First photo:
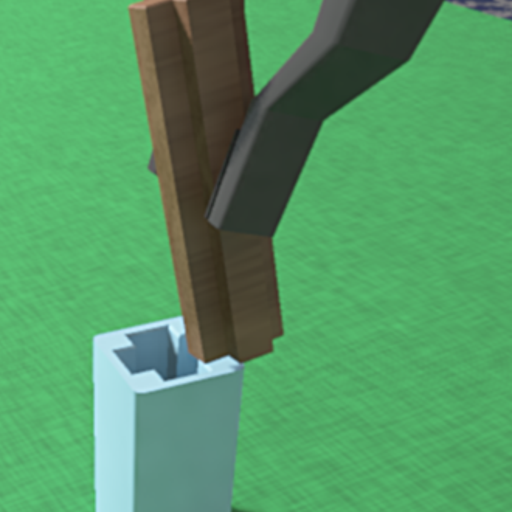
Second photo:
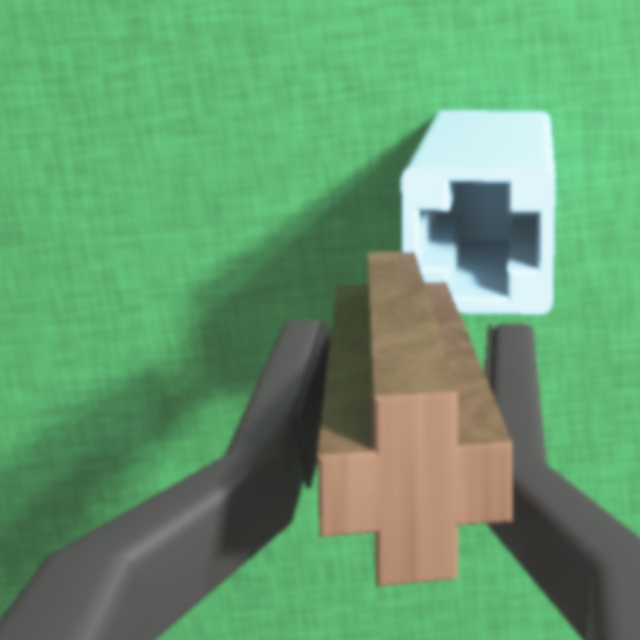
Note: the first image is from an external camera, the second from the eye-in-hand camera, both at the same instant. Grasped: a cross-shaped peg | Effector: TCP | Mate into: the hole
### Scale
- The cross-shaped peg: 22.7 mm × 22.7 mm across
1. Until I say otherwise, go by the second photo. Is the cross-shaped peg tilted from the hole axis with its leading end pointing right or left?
left
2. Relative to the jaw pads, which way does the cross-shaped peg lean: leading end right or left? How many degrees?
left, 11 deg
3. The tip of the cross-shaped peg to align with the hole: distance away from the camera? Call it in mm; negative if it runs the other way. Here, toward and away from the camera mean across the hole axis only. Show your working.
The second photo: leading end at (392, 305), hole at (478, 241)
The first photo: leading end at (236, 345), hole at (167, 351)
Let g be the gap along the axis, d the offset away from the second photo's camera, and s the offset to the right in the second photo
s ≈ -13.6 mm
In the second photo it looks 16.1 mm out along the axis: 0.32 g + 0.94 d + 0.1 s = 16.1
In the first photo it looks 2.0 mm out along the axis: 0.86 g + 0.09 d + 0.51 s = 2.0
Solving: g = 8.8 mm, d = 15.6 mm
Final answer: -15.6
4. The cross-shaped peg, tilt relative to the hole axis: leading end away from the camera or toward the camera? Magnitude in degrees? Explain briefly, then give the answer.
Leading end at (392, 305)
50 mm back along its center line: (403, 388)
If it were straight, that would be at (343, 432)
The difference has a component of 53.6 px toward the camera
At about 5.97 px/mm, that's 53.6 / 5.97 = 9.0 mm
Its back end leans asin(9.0 / 50) = 10° that way, so its leading end points away from the camera
Final answer: away, 10 deg
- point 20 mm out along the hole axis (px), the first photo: (169, 285)
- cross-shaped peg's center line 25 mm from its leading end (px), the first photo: (222, 253)
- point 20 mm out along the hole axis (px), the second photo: (472, 274)
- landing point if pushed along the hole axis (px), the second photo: (398, 289)
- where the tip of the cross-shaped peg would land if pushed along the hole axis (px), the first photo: (233, 373)
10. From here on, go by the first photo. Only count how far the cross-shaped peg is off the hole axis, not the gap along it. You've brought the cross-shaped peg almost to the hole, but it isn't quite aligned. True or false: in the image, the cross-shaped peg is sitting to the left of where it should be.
False
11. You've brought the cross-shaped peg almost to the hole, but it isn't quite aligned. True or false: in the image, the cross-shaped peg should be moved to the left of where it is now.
True
